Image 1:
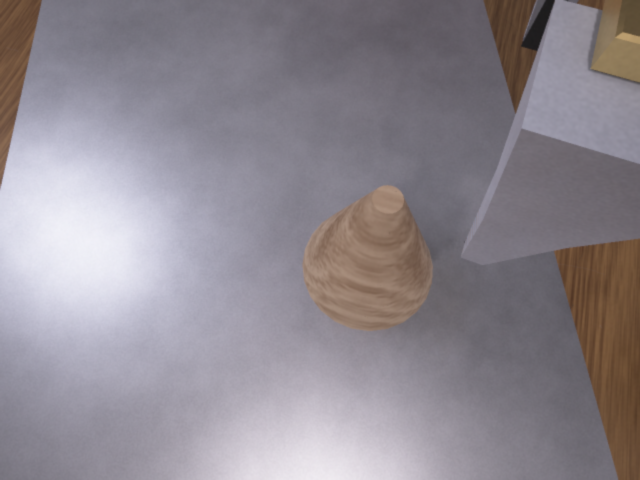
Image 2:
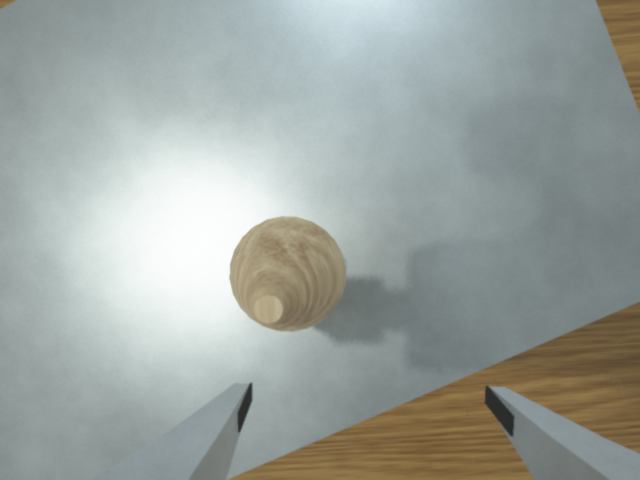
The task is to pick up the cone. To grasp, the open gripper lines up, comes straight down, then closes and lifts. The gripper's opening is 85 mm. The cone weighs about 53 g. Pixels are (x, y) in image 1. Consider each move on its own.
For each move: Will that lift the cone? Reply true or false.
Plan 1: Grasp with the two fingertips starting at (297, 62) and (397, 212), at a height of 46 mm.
false
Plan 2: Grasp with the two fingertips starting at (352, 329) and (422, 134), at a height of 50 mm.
true
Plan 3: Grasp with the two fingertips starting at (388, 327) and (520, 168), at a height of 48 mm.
false
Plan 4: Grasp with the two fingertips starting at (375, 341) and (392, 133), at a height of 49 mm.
true
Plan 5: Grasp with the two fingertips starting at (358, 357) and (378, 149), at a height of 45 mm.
true
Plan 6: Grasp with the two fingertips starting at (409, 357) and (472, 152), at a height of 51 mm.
false
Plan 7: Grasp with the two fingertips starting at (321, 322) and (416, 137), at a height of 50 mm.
true
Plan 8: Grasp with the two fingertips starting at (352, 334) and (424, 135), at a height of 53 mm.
true
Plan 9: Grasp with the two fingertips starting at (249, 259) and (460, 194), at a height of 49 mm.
true
